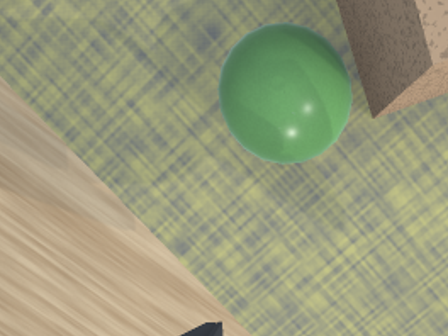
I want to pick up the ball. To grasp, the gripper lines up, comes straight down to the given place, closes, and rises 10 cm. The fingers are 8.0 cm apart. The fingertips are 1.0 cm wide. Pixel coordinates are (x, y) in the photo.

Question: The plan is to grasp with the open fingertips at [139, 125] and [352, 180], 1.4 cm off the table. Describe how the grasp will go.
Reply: A finger catches its edge, and pushes it aside.
